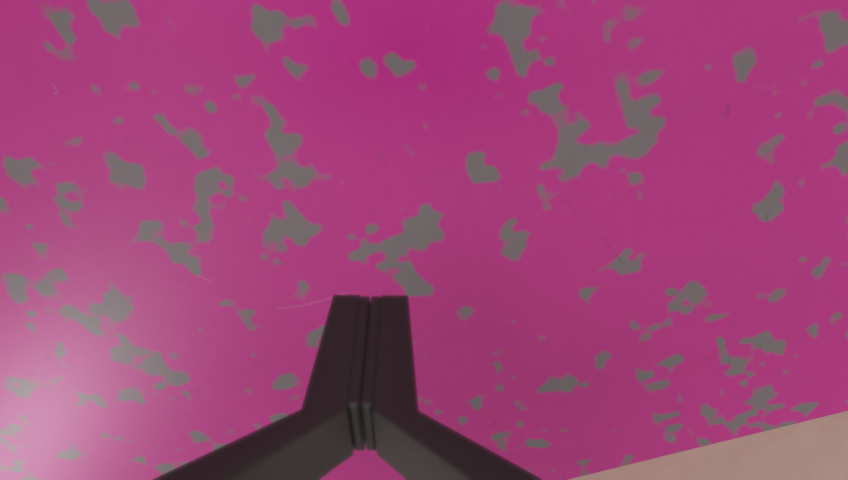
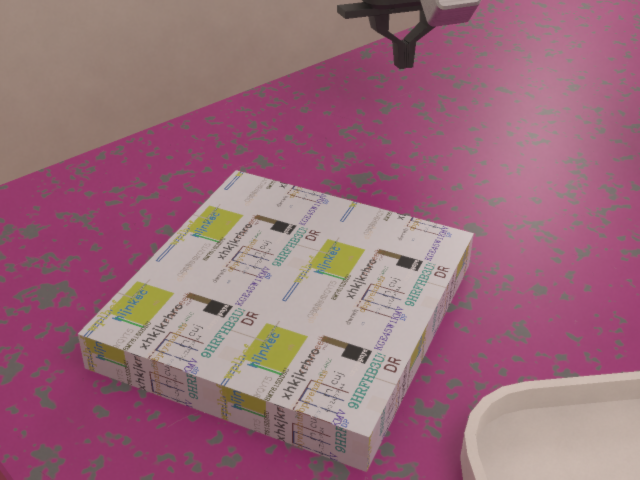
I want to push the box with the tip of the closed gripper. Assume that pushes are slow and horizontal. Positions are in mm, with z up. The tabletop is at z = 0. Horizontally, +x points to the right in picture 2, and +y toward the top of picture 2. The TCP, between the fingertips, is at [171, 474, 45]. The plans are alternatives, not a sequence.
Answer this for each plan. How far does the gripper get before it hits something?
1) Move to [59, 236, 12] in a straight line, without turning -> About 157 mm
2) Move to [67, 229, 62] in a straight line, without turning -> All the way
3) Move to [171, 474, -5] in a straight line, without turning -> About 46 mm
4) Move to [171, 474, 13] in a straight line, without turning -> All the way
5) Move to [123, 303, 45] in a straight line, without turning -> All the way
